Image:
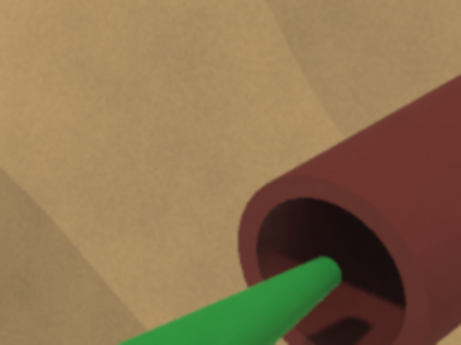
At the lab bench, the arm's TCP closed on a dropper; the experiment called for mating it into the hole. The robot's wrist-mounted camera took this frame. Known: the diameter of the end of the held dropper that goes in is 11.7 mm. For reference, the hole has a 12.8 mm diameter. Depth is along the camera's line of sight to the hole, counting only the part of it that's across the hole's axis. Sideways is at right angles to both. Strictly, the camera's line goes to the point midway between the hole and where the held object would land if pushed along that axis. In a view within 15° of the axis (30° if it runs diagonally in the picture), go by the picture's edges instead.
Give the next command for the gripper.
It's lined up and straight, so slide it straight in.
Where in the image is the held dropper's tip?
(327, 271)
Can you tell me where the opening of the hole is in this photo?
(328, 276)
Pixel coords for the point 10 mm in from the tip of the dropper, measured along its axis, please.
(254, 318)
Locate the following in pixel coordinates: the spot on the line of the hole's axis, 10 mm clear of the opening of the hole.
(255, 324)
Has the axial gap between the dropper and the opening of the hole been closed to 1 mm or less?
yes
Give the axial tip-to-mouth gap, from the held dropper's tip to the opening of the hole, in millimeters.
0
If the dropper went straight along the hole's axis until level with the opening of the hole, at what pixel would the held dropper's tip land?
(328, 270)
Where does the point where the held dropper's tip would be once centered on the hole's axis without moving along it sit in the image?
(327, 277)
